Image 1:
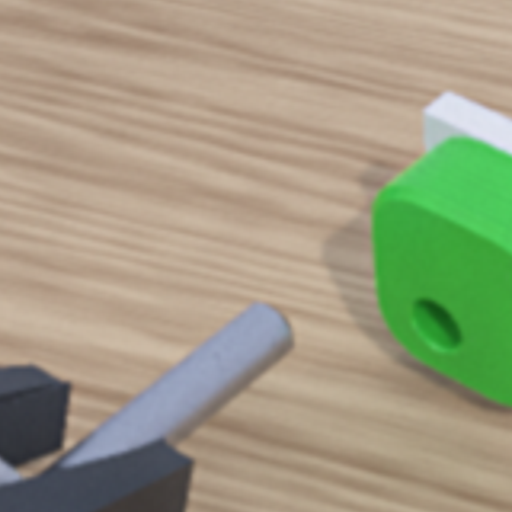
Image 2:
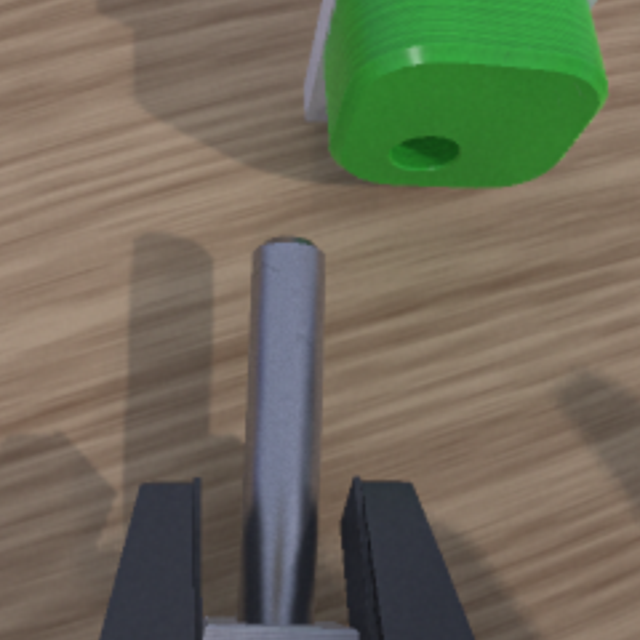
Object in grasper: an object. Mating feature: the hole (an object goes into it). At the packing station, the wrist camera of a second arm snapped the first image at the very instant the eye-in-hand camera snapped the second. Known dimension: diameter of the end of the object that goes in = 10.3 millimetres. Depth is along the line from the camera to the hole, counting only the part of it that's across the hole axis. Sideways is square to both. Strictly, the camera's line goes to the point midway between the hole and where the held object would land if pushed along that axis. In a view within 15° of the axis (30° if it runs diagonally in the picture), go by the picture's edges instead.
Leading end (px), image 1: (277, 322)
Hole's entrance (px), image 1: (435, 325)
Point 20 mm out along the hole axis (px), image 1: (361, 394)
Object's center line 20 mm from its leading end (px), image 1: (192, 392)
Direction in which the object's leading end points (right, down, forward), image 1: [0.61, -0.62, 0.50]
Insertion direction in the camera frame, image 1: [0.57, -0.62, 0.54]
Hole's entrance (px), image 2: (425, 154)
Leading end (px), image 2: (288, 245)
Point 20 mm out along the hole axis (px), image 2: (437, 277)
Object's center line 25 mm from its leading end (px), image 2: (283, 420)
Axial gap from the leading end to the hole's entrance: 15.7 mm
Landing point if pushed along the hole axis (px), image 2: (284, 147)
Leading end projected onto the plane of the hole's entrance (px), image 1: (337, 272)

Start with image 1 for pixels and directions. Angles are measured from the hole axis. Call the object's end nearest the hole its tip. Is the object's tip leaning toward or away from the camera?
It's leaning toward the camera.

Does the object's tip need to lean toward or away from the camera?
It needs to lean away from the camera.

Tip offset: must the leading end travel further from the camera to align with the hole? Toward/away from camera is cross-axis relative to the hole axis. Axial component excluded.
No

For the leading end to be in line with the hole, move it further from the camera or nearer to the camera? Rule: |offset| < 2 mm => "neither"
Nearer
